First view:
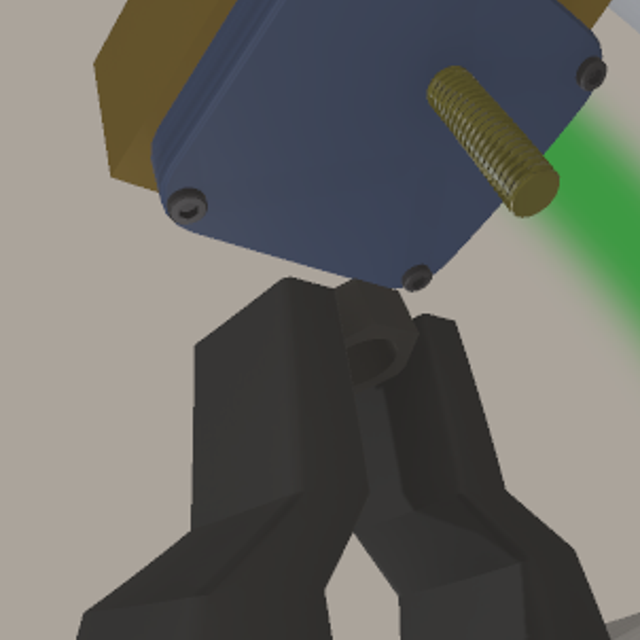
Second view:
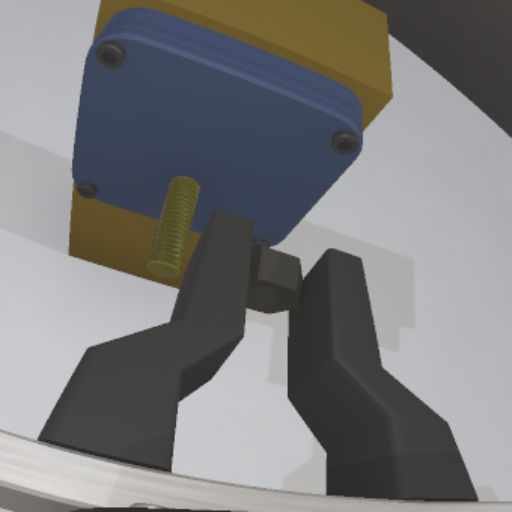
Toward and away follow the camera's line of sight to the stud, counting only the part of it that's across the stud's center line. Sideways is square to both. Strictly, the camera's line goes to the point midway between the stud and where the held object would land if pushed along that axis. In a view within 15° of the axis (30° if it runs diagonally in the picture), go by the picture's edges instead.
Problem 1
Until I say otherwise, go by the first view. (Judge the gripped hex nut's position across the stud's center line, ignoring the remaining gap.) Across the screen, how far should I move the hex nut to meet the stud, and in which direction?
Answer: 28 mm to the right
